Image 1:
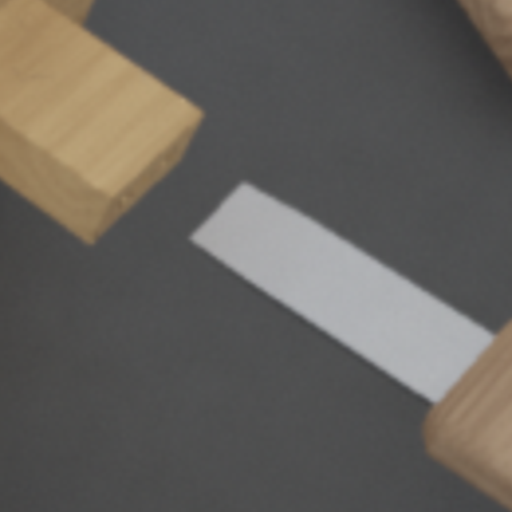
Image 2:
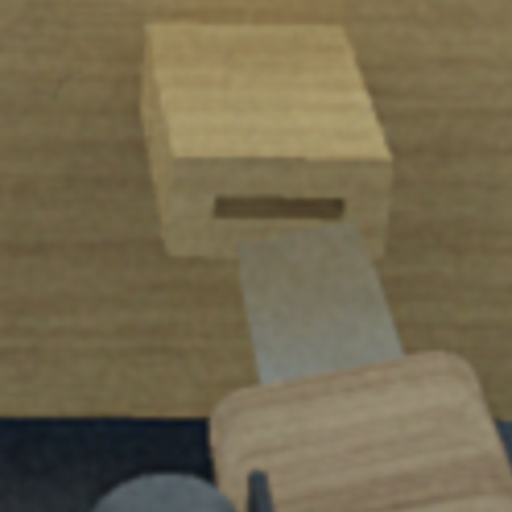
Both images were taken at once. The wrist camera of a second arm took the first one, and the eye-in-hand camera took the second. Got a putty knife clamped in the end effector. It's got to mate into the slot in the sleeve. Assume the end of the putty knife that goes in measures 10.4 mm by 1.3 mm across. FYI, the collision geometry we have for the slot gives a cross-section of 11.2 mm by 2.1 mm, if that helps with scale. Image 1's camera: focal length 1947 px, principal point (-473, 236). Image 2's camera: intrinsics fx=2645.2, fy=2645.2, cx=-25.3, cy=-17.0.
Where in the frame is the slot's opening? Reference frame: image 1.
(146, 178)
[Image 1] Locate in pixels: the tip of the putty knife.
(216, 212)
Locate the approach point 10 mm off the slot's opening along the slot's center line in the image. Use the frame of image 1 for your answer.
(217, 229)
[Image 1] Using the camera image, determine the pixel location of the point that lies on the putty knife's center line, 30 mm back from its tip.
(453, 365)
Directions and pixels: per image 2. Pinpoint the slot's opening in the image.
(279, 208)
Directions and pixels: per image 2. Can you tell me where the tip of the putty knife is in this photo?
(296, 236)
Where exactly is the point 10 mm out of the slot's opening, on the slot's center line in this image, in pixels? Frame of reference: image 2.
(294, 268)
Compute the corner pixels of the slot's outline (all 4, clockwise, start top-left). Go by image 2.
(214, 196), (345, 198), (343, 220), (212, 218)
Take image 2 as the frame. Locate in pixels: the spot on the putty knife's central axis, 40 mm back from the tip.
(358, 468)
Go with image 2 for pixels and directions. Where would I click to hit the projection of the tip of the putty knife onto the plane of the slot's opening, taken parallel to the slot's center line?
(281, 183)
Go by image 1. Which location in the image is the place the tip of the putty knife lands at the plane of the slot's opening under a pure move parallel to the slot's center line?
(153, 166)
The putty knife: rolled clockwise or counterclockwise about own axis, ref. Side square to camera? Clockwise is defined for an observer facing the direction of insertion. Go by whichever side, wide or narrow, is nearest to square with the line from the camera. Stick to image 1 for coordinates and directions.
clockwise
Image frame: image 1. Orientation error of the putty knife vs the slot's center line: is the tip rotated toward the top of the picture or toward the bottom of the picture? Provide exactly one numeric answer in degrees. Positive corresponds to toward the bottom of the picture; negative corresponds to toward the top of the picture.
3
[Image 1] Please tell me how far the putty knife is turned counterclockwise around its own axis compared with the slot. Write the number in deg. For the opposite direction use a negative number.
15
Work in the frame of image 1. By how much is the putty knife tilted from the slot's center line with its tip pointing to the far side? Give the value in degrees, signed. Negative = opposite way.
7
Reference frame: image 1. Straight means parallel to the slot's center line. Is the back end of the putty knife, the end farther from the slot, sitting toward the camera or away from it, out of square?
Toward the camera
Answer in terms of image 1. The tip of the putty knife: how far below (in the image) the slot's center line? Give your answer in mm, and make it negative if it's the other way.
-1.6
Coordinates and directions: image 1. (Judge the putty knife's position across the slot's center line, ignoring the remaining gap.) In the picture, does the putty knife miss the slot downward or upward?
It misses upward in the picture.
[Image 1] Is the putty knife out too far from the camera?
No
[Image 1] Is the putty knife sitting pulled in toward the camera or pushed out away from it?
Pulled in toward the camera, 1.7 mm.
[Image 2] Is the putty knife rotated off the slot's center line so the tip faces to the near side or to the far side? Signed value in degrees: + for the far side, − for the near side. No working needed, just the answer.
7
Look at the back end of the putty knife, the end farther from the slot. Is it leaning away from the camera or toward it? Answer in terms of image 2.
Toward it
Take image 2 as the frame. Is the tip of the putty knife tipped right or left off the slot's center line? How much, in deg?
0°
